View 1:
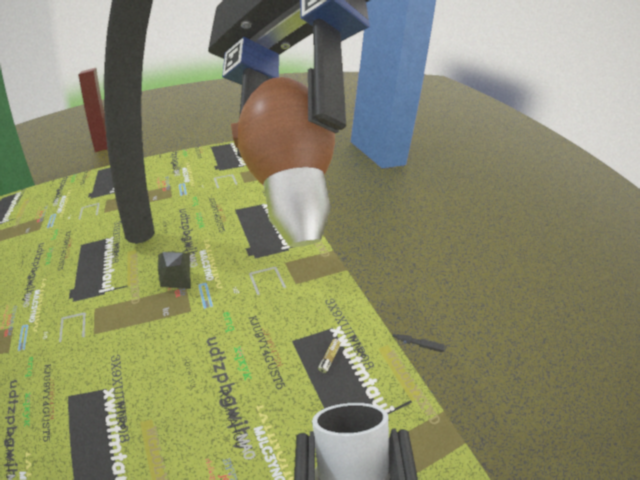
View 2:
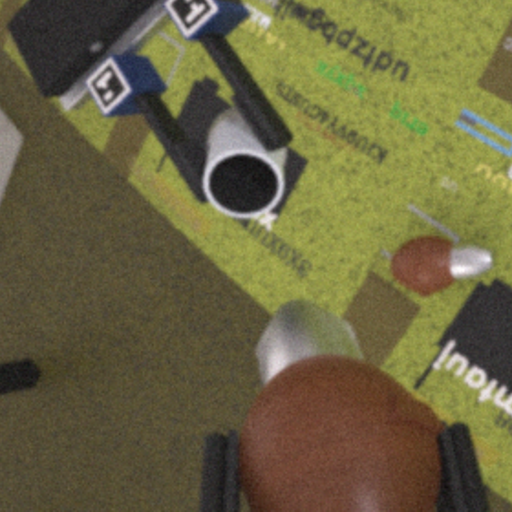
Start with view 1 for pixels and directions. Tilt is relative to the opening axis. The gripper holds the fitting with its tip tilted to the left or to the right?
The tip is tilted to the right.
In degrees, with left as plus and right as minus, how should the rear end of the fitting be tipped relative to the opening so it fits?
-6°
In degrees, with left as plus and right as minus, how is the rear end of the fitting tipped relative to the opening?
+6°
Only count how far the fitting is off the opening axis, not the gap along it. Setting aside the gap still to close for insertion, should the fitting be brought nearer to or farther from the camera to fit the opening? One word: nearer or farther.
nearer
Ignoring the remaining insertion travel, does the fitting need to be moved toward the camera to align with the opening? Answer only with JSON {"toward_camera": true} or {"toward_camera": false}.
{"toward_camera": true}
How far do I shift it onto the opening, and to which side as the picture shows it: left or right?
11.2 mm to the right
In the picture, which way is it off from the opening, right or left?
left
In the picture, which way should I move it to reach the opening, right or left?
right
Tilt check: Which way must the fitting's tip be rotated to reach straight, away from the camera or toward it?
The tip must be rotated 6° away from the camera.
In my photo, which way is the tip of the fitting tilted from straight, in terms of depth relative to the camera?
Toward the camera
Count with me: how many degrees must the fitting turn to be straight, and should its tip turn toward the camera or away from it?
6 degrees, away from the camera.
